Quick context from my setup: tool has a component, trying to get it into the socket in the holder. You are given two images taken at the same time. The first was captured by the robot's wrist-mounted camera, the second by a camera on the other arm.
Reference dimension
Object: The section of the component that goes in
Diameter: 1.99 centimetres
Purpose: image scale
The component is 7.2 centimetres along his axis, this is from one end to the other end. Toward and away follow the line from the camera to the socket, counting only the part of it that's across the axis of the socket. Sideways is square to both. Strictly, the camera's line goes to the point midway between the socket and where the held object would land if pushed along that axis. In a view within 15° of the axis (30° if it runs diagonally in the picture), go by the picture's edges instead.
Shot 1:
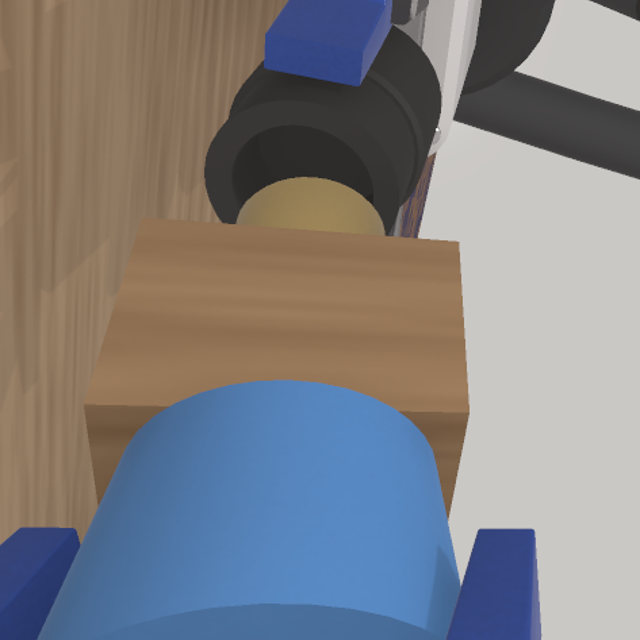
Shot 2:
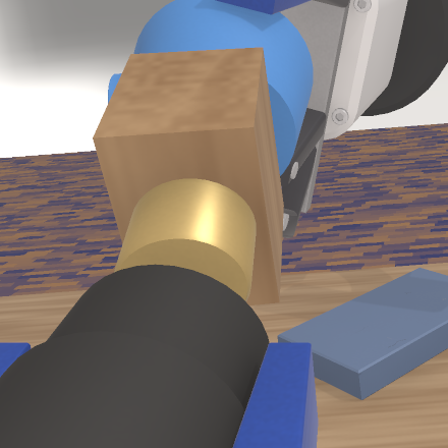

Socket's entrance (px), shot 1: (303, 188)
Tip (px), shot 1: (312, 231)
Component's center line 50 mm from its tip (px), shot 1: (280, 522)
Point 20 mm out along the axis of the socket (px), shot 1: (267, 253)
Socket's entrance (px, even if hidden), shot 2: (170, 350)
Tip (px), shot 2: (182, 288)
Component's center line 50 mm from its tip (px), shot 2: (215, 122)
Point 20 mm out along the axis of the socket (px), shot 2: (212, 273)
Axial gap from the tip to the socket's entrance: 10.1 mm
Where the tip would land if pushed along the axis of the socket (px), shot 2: (158, 329)
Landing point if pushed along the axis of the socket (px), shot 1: (328, 199)
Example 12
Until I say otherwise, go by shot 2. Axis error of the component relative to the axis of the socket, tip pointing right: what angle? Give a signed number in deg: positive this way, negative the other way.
13
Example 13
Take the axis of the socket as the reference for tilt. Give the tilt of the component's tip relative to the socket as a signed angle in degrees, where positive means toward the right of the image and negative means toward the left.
+13°
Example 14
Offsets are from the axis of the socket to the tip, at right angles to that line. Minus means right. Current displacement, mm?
2.8 mm
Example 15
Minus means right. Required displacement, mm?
-2.8 mm
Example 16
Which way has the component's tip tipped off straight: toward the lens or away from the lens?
Away from the lens, by 3°.
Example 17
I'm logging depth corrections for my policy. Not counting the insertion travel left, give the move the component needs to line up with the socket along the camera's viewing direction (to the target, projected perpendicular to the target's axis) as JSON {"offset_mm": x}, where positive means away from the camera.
{"offset_mm": 2.5}
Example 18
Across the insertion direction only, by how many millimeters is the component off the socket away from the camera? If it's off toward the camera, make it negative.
-2.5 mm
